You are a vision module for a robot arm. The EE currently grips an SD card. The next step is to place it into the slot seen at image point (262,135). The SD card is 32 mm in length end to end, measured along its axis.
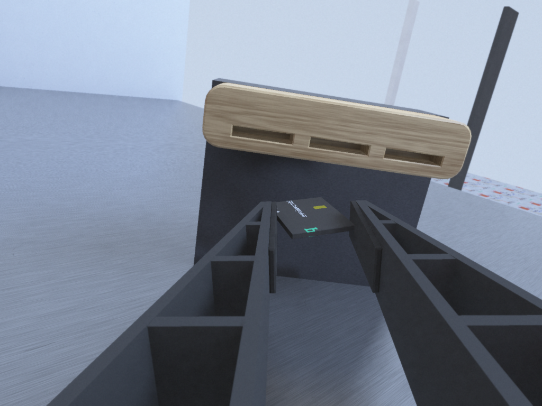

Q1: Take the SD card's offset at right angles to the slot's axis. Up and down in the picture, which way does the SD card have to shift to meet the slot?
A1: Up
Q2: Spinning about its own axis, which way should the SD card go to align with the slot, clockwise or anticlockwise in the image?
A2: It should go clockwise.
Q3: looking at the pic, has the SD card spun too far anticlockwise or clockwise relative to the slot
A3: anticlockwise
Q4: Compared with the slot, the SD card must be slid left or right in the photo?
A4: Left
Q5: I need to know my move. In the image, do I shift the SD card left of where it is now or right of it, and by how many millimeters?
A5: Left of it, 13.2 mm
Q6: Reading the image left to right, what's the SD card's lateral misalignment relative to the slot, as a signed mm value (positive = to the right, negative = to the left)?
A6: +13.2 mm
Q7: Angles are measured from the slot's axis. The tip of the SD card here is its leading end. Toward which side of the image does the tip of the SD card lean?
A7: Left
